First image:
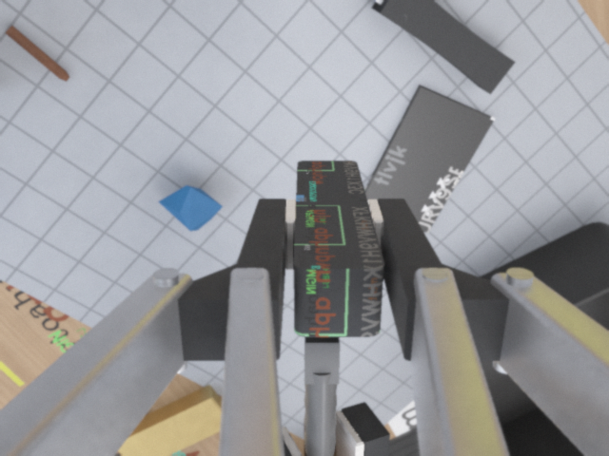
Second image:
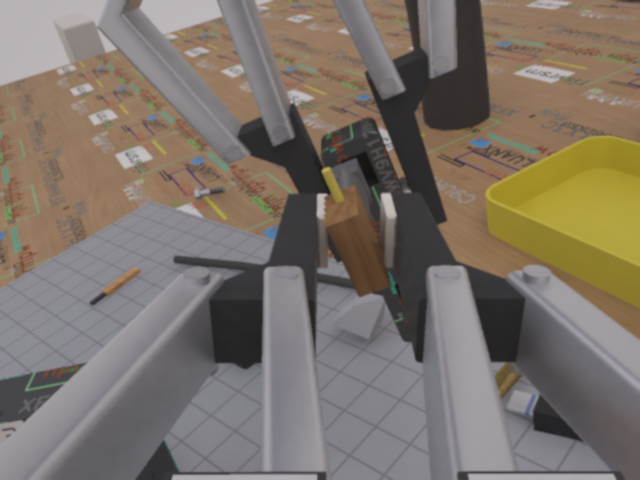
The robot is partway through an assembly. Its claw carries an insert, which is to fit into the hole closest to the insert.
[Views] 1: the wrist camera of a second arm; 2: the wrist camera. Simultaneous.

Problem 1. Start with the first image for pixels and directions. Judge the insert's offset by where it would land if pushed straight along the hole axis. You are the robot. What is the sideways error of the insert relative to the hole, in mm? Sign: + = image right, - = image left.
-2.8 mm

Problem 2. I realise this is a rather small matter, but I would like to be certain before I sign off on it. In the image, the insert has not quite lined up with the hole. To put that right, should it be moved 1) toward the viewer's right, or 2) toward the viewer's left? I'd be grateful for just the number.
1

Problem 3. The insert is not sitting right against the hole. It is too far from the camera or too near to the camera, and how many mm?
Too near to the camera, by 1.0 mm.

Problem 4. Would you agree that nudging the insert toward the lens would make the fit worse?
Yes

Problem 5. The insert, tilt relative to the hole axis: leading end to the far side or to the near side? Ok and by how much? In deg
0°

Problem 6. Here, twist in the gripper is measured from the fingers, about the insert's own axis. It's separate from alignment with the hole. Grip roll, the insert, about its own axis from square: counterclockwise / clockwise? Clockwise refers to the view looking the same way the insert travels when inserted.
counterclockwise
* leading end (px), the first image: (321, 330)
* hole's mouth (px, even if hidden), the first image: (334, 312)
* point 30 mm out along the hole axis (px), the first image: (332, 419)
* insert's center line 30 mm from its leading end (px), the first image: (320, 435)
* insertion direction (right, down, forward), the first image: [0.00, -0.92, -0.40]
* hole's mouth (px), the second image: (360, 172)
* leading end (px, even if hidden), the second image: (350, 178)
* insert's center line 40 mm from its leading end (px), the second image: (356, 238)
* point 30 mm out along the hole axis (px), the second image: (366, 213)
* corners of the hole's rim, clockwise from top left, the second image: (340, 161), (366, 151), (379, 183), (354, 193)
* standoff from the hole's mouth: 4.1 mm
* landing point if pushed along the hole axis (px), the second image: (349, 173)
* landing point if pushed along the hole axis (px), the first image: (321, 314)
